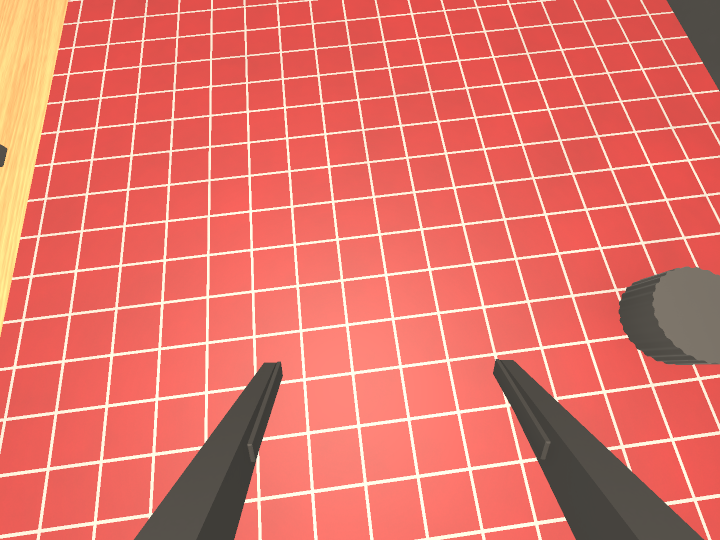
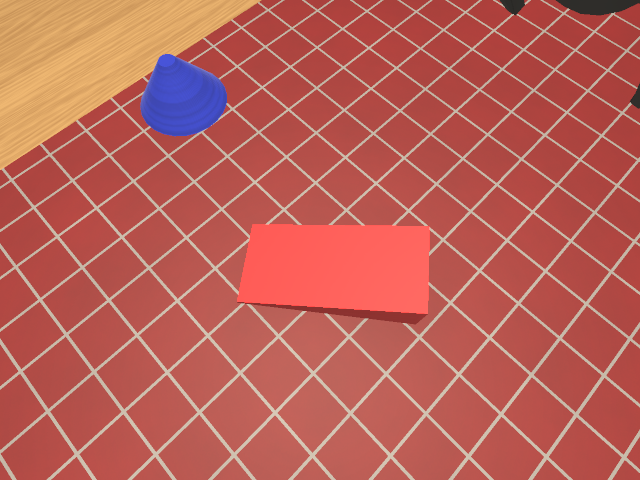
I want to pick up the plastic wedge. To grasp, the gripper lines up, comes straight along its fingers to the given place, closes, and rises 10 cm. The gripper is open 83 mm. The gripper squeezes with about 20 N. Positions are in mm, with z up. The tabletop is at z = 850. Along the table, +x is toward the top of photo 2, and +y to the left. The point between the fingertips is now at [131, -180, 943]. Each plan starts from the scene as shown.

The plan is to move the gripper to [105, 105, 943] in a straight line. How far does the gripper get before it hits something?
All the way

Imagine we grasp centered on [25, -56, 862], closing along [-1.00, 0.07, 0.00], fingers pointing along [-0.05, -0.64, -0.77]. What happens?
It's held firmly, and lifts cleanly.

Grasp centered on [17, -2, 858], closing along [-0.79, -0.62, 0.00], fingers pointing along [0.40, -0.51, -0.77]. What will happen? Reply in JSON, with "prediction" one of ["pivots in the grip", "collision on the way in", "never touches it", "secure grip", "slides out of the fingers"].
{"prediction": "slides out of the fingers"}

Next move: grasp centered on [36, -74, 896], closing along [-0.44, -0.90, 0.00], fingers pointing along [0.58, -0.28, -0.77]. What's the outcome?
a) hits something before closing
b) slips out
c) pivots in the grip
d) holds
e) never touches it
e

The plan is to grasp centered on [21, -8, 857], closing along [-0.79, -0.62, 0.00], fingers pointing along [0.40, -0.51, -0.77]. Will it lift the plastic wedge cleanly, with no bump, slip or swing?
No.

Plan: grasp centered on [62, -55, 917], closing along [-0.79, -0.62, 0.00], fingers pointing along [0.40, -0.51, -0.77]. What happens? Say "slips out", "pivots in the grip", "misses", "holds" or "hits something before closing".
misses

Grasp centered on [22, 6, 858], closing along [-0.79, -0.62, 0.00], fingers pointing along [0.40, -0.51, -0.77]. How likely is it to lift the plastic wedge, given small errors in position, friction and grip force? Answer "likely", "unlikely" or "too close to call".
unlikely

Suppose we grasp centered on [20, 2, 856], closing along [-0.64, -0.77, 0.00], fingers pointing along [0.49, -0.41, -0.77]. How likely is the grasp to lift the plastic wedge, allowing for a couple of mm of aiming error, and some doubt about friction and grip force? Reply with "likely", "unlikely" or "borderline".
unlikely

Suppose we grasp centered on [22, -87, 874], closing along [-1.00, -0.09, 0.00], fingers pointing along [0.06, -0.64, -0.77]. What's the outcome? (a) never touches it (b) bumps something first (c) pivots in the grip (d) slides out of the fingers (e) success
e
